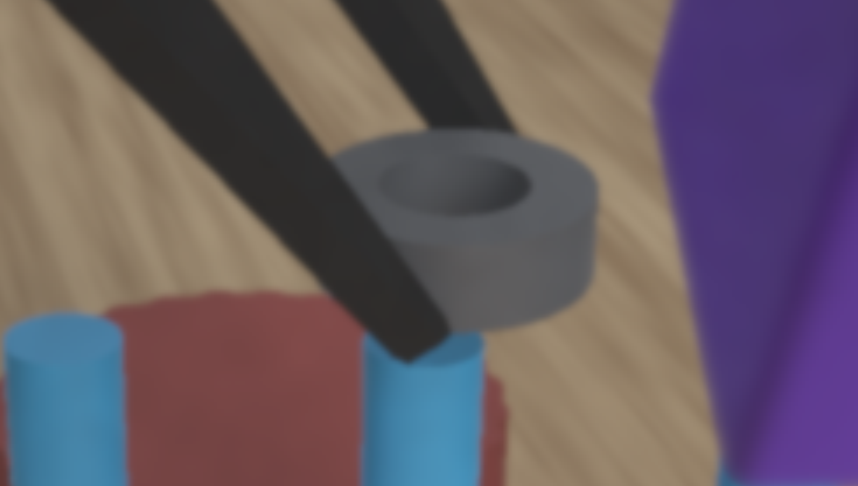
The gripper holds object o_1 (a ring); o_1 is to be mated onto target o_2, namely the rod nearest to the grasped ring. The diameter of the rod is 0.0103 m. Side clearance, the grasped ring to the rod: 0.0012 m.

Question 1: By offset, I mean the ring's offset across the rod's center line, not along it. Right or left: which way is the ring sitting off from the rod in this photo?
right

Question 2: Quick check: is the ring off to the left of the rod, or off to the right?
It's off to the right.

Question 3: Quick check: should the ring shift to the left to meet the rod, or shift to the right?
It should shift to the left.

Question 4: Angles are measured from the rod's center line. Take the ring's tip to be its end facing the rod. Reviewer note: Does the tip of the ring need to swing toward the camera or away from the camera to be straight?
The tip needs to swing 2° toward the camera.

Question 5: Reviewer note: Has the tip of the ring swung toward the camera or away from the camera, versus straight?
The tip has swung 2° away from the camera.
